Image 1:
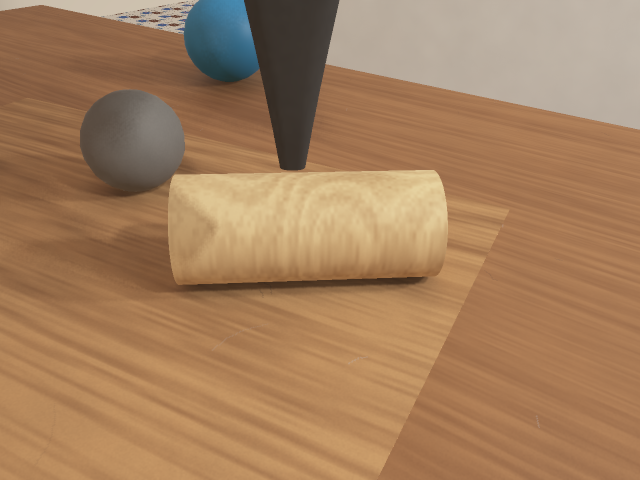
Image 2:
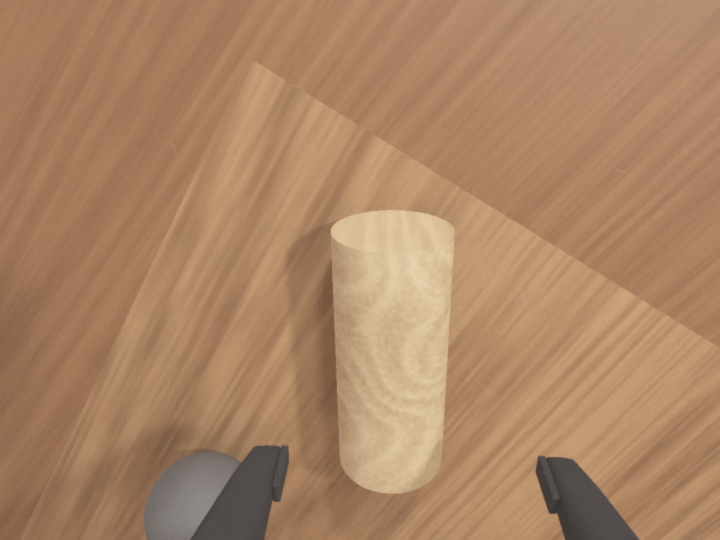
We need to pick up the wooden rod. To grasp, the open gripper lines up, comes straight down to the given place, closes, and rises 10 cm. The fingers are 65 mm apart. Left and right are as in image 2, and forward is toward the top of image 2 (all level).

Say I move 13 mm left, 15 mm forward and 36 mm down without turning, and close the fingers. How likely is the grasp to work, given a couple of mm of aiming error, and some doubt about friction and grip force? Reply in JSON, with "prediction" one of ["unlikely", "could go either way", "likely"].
{"prediction": "could go either way"}

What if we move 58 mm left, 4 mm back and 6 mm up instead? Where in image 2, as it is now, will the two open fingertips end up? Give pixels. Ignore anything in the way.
(67, 473) and (312, 483)

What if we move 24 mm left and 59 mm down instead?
(250, 335) and (429, 341)

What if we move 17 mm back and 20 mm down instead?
(302, 448) and (512, 456)

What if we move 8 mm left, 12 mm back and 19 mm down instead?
(274, 439) and (488, 448)
